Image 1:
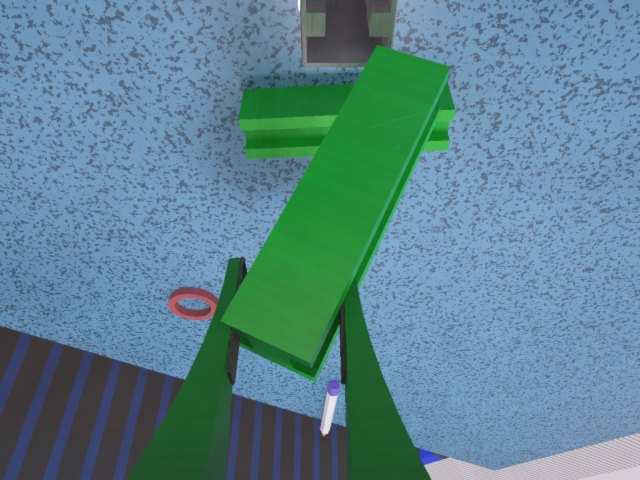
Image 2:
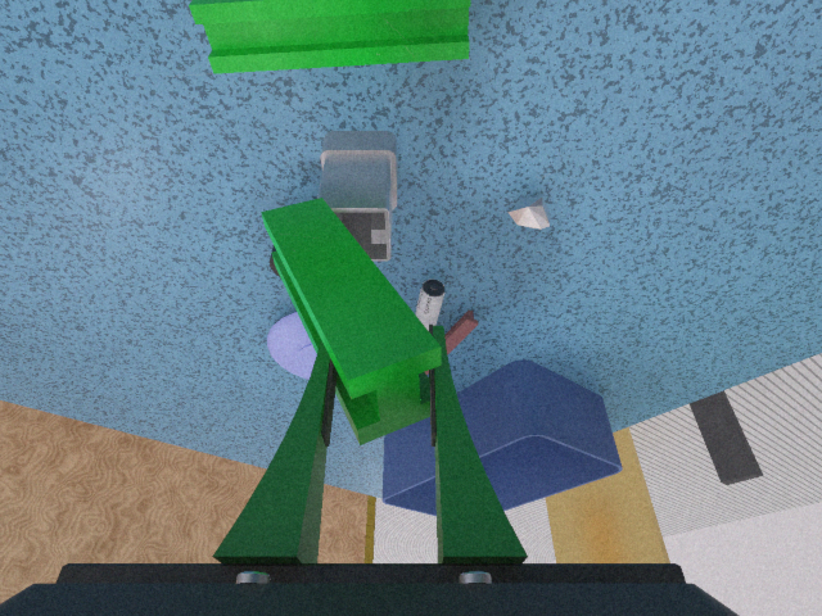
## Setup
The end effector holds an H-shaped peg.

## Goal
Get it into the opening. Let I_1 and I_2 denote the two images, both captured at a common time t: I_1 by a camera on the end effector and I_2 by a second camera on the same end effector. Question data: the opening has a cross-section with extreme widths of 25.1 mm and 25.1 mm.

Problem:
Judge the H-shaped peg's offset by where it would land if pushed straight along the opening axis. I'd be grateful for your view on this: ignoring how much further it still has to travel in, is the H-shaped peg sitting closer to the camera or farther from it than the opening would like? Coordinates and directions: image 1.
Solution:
farther
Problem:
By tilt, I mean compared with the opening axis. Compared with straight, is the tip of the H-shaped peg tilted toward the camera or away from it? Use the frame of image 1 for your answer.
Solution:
The tip is tilted 9° toward the camera.
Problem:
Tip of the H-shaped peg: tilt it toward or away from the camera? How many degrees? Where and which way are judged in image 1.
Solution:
Away, 9°
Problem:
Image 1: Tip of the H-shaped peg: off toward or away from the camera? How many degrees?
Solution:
Toward, 9°
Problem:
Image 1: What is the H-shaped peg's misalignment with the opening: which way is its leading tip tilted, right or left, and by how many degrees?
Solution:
Right, 28 degrees
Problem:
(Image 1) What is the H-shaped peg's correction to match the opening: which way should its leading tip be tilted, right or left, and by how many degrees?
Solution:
Left, 28 degrees
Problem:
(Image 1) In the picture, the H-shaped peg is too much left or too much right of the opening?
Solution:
Too much right
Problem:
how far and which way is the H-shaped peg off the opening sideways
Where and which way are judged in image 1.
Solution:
15.7 mm right
